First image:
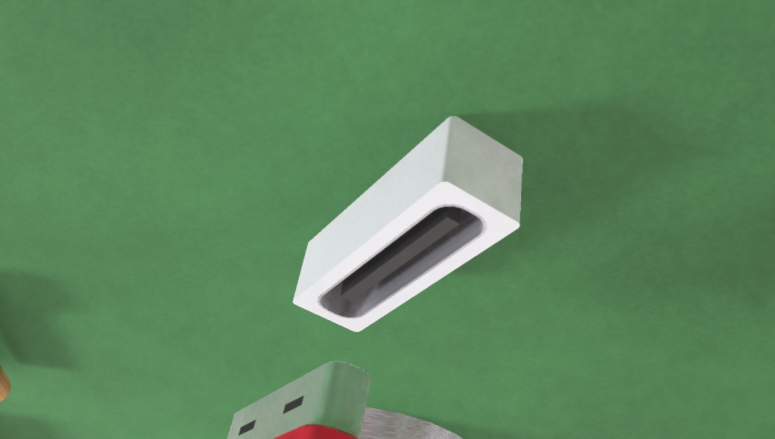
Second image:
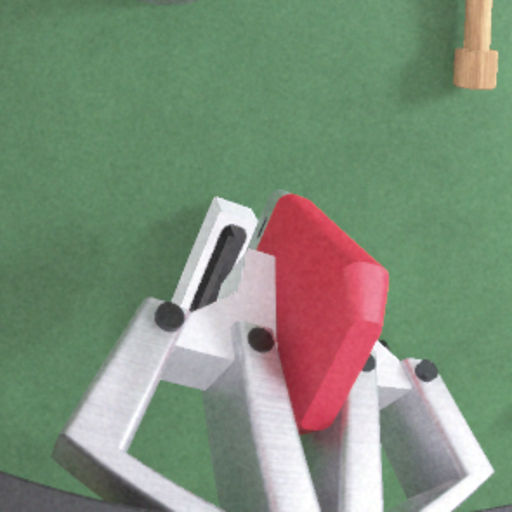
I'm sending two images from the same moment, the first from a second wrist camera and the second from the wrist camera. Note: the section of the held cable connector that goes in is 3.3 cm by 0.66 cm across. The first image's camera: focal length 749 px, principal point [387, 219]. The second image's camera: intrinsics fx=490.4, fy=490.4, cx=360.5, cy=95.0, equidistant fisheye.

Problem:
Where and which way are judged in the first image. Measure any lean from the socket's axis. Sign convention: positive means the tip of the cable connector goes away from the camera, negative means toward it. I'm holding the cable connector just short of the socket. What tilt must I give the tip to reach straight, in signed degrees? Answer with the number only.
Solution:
3
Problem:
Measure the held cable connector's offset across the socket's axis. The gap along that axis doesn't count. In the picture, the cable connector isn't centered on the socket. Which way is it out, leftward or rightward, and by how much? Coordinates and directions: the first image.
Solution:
Leftward, 9.6 mm
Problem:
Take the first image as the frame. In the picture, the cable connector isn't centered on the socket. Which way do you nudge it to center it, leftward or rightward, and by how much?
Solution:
Rightward, 9.6 mm
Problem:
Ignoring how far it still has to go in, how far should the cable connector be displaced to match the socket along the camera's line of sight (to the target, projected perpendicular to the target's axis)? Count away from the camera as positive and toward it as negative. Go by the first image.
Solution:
-14.8 mm
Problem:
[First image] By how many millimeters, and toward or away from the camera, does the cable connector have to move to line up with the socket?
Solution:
14.8 mm toward the camera.
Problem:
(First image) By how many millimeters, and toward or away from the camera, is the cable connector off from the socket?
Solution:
14.8 mm away from the camera.
